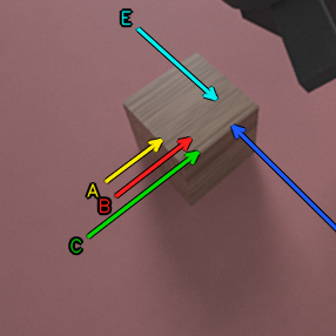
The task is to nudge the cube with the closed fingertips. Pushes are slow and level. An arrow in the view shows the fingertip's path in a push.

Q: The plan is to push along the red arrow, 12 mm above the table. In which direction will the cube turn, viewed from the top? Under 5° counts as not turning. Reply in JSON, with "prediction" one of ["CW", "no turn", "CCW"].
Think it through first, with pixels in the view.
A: The push goes from [116, 195] to [189, 139].
In the view, it goes mostly right.
The center of mass is at [193, 129]. Projected to the push's height, it's at [194, 135].
The push's line passes through the center of mass.
Pushing right, through the center of mass, slides it with almost no turn.
Answer: {"prediction": "no turn"}
